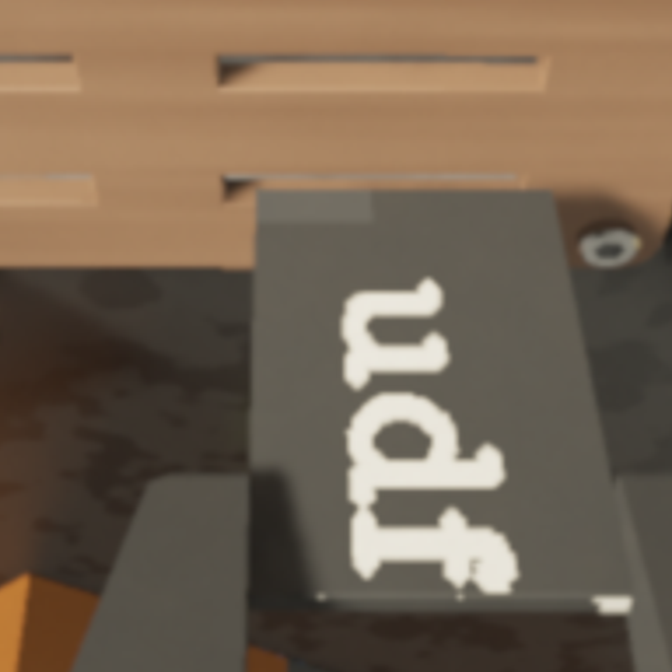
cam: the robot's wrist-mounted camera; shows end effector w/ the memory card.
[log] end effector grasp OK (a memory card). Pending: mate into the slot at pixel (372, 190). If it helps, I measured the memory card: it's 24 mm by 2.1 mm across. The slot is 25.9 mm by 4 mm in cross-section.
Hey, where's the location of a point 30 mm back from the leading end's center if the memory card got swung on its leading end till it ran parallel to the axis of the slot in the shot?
(433, 583)
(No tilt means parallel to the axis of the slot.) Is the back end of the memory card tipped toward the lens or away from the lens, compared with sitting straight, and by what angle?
Toward the lens, 3°
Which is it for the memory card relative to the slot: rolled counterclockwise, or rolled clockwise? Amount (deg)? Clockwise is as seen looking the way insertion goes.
0 deg
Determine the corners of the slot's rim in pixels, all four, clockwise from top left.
(223, 176), (524, 177), (519, 204), (224, 204)
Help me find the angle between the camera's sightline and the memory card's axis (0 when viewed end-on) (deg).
51 deg
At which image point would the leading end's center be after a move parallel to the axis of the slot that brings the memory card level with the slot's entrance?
(399, 151)
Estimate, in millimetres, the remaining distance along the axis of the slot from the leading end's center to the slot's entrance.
4.4 mm
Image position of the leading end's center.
(402, 195)
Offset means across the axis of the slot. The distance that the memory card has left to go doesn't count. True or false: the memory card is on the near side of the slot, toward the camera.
True
